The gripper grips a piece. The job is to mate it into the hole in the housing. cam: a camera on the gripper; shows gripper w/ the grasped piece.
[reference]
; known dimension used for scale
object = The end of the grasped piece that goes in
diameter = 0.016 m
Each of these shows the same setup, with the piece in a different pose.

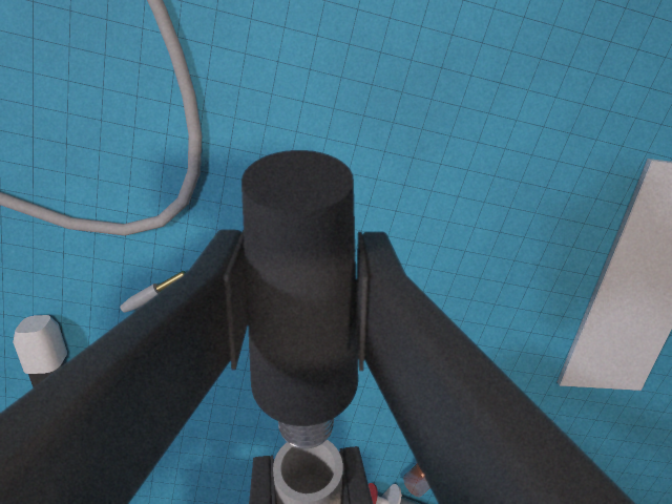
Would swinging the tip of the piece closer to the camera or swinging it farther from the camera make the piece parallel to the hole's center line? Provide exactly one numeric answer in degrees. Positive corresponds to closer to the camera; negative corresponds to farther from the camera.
0
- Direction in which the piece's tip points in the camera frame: [-0.02, 0.76, 0.65]

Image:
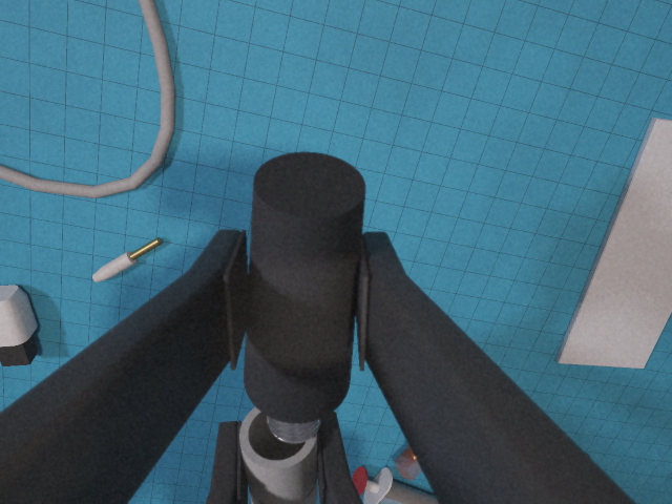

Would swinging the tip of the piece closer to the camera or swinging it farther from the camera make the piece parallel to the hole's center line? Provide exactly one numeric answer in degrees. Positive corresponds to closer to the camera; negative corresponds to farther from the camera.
2
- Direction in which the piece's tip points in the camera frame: [-0.09, 0.74, 0.67]

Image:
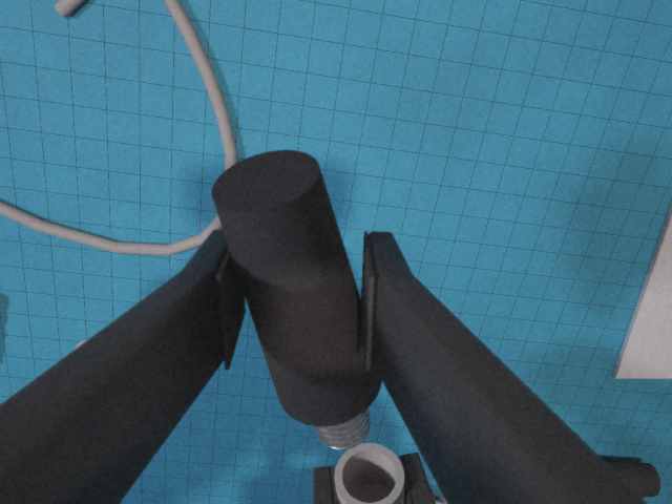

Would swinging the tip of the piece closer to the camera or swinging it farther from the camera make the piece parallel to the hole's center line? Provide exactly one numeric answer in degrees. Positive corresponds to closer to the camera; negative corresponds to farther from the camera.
-1
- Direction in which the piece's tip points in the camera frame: [0.18, 0.76, 0.62]

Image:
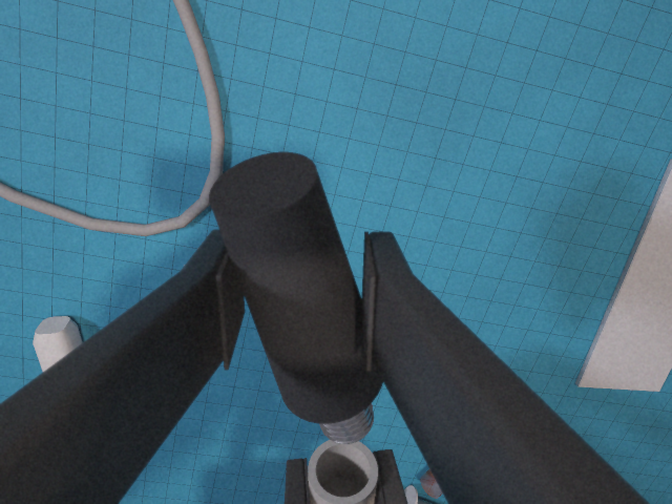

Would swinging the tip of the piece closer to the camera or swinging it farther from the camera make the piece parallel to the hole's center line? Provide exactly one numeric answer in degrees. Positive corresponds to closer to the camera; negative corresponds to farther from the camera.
2
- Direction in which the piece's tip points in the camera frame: [0.20, 0.74, 0.64]

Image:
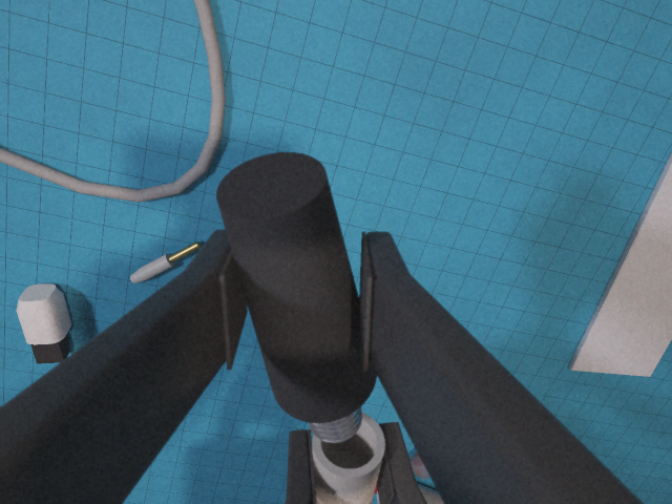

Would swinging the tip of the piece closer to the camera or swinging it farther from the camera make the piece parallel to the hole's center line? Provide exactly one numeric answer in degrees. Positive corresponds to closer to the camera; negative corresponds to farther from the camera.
2
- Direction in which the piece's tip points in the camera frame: [0.14, 0.74, 0.66]

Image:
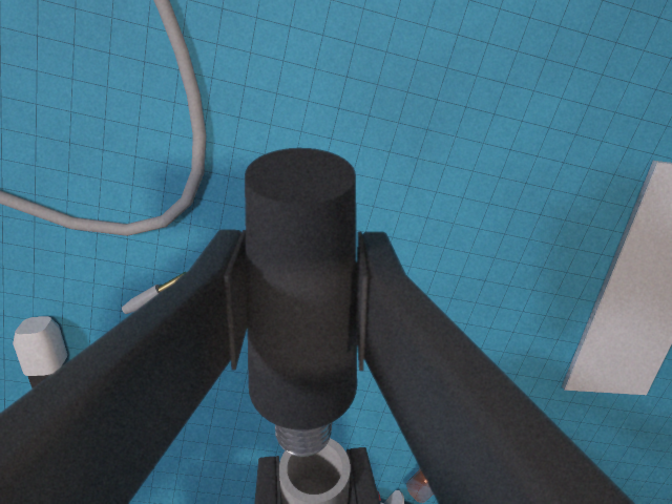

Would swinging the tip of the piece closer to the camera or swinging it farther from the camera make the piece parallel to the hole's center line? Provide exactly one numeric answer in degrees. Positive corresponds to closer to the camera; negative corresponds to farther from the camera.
-2
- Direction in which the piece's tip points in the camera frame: [-0.03, 0.79, 0.61]

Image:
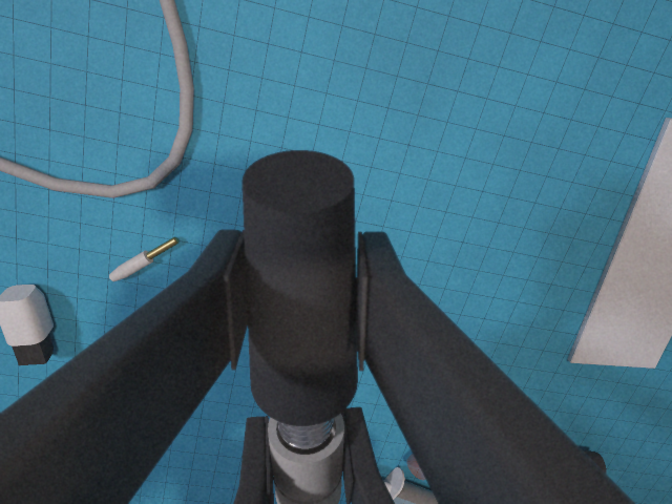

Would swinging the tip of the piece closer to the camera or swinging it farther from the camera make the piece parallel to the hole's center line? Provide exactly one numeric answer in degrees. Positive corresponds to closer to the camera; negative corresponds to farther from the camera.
0
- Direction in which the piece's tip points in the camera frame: [-0.03, 0.76, 0.65]
